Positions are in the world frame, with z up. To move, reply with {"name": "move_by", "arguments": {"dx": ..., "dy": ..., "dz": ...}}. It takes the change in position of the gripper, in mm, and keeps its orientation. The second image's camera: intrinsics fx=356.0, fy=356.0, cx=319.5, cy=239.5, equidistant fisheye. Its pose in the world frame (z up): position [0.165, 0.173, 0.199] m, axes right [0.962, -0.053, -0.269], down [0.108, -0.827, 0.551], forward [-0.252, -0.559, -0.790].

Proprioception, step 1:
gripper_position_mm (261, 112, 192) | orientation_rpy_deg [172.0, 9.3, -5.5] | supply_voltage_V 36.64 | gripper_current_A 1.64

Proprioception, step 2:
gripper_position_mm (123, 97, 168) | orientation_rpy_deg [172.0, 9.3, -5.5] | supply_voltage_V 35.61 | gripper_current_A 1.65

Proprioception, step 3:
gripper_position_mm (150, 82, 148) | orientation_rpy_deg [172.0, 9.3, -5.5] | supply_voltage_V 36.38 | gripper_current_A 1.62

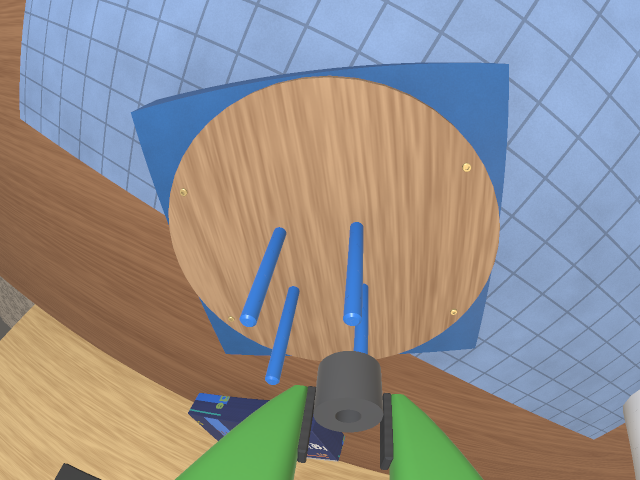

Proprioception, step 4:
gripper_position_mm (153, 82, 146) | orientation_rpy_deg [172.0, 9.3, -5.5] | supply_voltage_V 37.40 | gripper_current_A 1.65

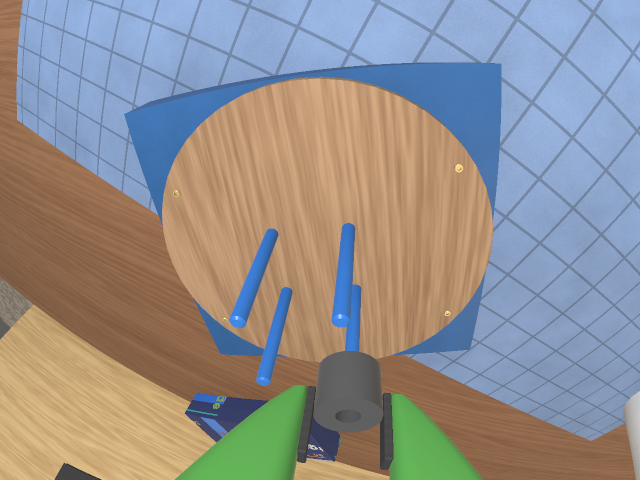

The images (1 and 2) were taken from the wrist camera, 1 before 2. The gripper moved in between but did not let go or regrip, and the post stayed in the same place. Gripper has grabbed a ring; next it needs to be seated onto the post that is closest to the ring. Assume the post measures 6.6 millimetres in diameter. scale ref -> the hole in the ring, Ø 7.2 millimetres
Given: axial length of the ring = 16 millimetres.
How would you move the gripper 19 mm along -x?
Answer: {"name": "move_by", "arguments": {"dx": -19, "dy": 0, "dz": 0}}

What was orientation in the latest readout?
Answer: [172.0, 9.3, -5.5]

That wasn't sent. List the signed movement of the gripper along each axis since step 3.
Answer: (3, 0, -2)
